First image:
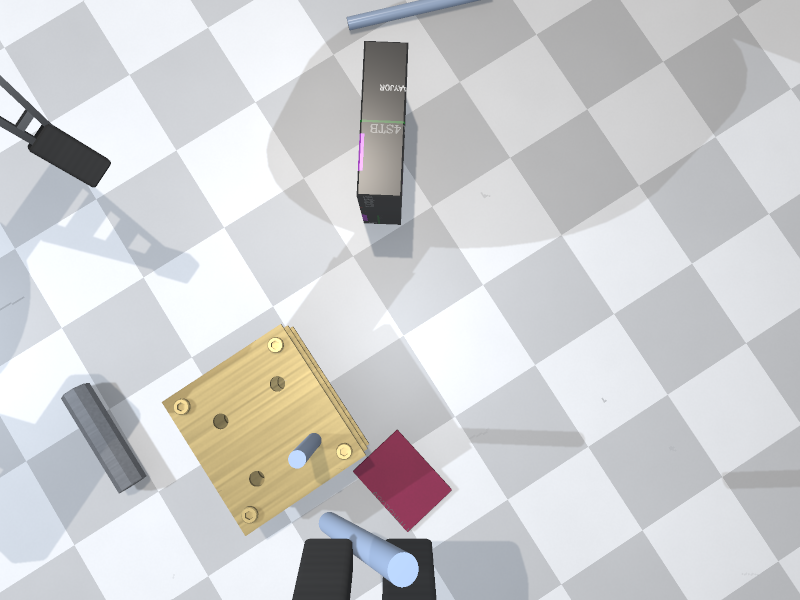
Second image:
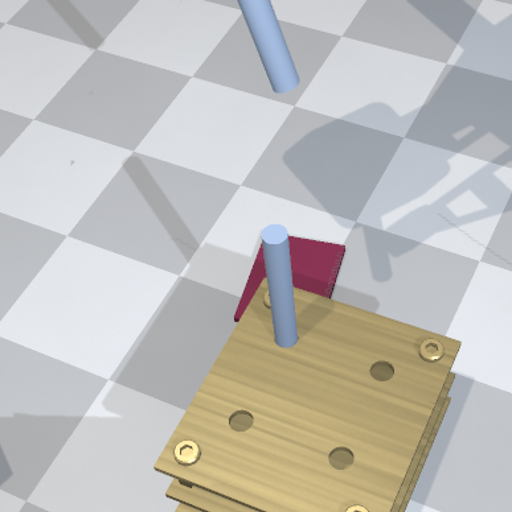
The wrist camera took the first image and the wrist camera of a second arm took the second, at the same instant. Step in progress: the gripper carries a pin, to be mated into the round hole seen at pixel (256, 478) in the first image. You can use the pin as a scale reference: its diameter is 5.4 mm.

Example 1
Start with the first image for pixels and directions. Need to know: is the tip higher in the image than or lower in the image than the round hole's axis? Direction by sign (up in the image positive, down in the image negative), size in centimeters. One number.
0.13

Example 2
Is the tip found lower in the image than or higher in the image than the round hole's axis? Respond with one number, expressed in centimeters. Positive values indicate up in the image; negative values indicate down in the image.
0.13

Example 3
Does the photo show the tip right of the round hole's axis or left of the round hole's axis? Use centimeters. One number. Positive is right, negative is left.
3.22

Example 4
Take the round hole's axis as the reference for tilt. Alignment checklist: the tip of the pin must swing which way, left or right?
right

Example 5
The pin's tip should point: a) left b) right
b

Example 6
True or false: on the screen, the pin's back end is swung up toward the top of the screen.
True

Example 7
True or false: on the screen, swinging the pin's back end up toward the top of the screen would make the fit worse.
True

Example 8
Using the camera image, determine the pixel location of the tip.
[328, 522]

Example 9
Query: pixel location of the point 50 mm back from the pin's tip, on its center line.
[382, 556]

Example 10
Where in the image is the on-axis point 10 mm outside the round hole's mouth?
[250, 485]

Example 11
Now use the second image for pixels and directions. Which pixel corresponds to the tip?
[286, 84]

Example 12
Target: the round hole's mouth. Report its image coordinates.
[382, 370]

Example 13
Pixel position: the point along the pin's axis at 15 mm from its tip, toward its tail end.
[257, 10]

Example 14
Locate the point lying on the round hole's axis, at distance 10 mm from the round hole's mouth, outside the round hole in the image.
[383, 346]

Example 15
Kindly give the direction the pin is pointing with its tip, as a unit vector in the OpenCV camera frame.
[0.32, 0.64, 0.70]

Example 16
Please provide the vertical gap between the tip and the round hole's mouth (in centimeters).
5.94 cm

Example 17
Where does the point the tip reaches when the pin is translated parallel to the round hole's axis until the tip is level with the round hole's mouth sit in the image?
[301, 281]

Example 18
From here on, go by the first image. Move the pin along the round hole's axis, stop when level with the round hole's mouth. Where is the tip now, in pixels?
[347, 474]

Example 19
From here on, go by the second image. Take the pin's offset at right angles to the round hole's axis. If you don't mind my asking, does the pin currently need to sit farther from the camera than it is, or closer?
closer

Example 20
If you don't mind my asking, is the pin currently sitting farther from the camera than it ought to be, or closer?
farther
